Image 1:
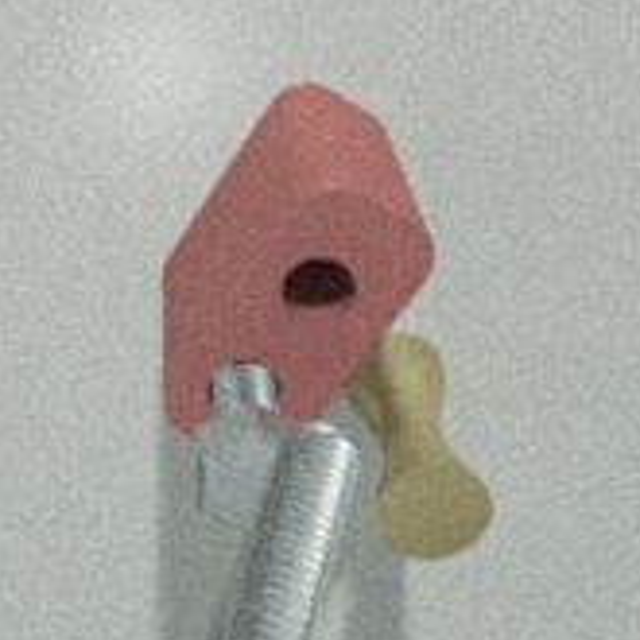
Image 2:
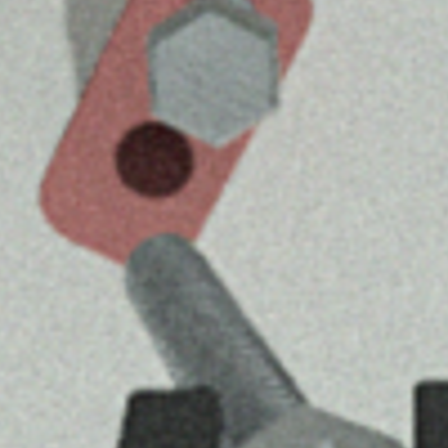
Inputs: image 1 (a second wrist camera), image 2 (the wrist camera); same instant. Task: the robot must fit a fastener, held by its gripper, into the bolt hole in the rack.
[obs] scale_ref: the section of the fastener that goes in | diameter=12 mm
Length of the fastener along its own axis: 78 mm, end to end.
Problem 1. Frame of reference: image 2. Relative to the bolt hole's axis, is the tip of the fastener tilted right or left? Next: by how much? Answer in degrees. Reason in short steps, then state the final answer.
Tip at (164, 273)
50 mm back along its center line: (259, 426)
If it were straight, that would be at (130, 441)
The difference has a component of 122.2 px right
At about 9.44 px/mm, that's 122.2 / 9.44 = 12.9 mm
Its tail end leans asin(12.9 / 50) = 15° that way, so its tip points left
=> left, 15°
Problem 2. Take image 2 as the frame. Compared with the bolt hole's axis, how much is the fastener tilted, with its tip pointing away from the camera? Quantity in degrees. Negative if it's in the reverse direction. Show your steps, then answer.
Tip at (164, 273)
50 mm back along its center line: (259, 426)
If it were straight, that would be at (130, 441)
The difference has a component of 35.5 px towards the camera
At about 8.48 px/mm, that's 35.5 / 8.48 = 4.2 mm
Its tail end leans asin(4.2 / 50) = 5° that way, so its tip points away from the camera
=> +5
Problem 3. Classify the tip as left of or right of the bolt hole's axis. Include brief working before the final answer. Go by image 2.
Tip at (164, 273), bolt hole at (154, 160)
Gap along the axis ≈ 52.6 mm
Pushed straight in, it lands at (186, 160)
Its miss has a component of 31.5 px right
Scale that way ≈ 6.08 px/mm
Offset = 31.5 / 6.08 = 5.2 mm
=> right
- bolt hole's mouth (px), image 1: (318, 291)
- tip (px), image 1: (318, 455)
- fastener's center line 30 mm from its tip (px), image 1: (277, 584)
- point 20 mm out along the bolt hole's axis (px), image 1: (330, 346)
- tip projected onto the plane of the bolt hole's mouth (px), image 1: (288, 290)
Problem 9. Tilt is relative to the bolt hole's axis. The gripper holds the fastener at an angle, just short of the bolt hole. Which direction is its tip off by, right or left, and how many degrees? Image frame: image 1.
Right, 15 degrees
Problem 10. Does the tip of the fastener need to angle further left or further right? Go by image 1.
Further left
